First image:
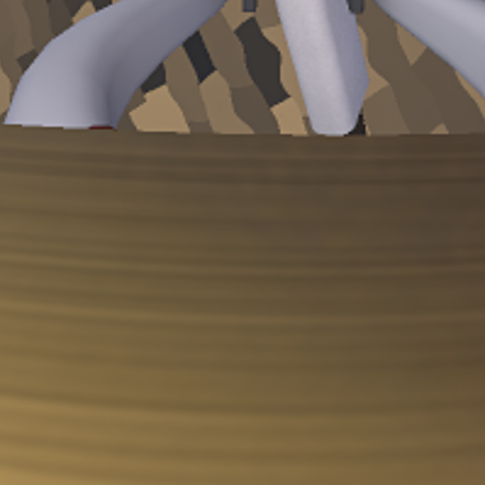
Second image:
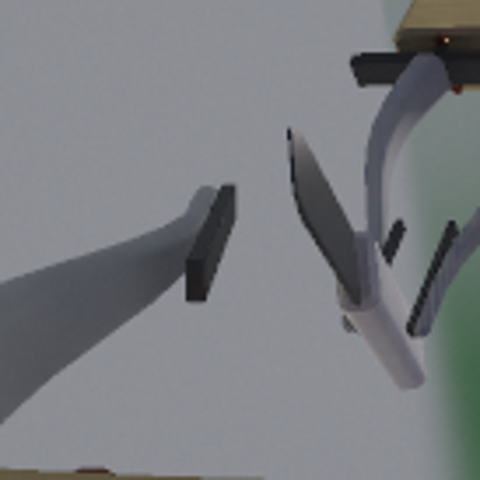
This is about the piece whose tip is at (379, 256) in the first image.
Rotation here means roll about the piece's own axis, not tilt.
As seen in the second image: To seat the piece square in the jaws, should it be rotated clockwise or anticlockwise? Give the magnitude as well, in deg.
clockwise, 17°
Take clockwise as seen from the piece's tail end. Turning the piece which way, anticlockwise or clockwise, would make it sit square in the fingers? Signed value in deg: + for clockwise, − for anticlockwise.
-17
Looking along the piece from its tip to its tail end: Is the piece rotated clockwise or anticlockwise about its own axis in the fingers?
anticlockwise
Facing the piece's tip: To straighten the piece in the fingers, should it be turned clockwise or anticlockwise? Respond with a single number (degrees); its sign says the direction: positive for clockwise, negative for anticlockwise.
17
